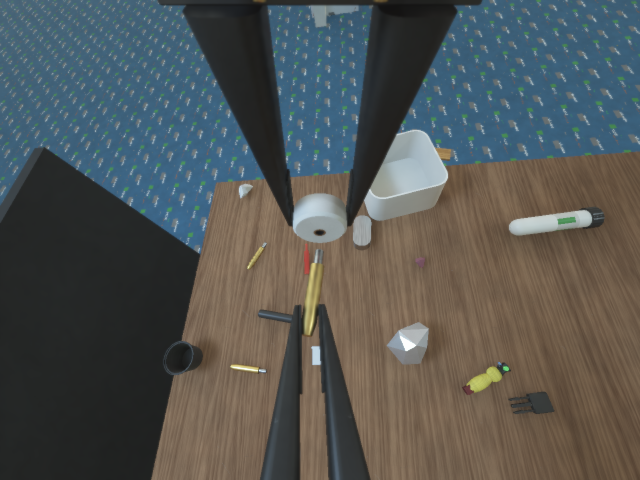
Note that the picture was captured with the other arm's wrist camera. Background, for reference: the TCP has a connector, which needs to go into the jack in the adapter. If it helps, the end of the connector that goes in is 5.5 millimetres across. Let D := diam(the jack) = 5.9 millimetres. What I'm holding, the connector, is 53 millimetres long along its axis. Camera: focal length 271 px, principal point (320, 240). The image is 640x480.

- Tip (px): (319, 250)
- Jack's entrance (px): (319, 232)
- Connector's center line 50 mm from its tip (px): (307, 330)
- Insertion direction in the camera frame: [0.00, -0.85, 0.52]
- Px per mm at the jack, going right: 1.5
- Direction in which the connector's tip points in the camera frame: [0.13, -0.86, 0.49]
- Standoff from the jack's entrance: 11.9 mm
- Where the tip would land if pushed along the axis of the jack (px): (319, 234)
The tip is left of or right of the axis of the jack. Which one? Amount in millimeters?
Right, 0.1 mm
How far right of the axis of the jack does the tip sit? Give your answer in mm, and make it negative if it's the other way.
0.1
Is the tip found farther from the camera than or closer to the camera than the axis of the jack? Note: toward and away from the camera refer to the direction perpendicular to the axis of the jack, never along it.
Farther
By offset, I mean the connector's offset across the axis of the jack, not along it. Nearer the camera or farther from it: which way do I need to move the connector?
Nearer the camera.
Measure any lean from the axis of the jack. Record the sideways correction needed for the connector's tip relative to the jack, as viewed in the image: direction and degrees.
Left, 7.6°
